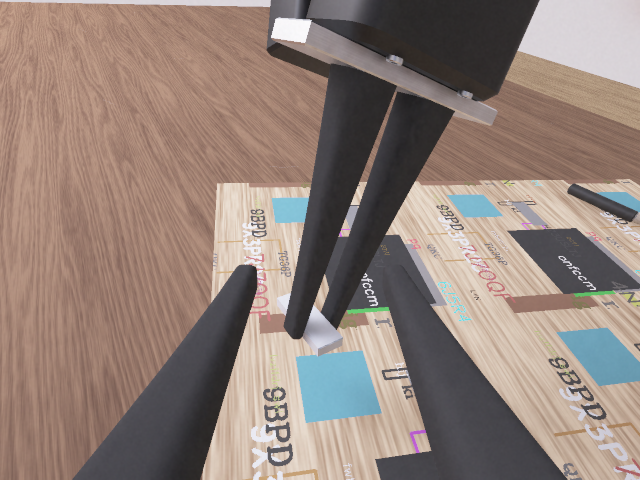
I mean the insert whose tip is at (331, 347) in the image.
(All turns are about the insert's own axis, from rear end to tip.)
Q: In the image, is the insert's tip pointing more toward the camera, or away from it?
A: Toward

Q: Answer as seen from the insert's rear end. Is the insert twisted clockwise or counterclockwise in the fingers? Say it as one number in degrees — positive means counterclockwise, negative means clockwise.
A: -20.5
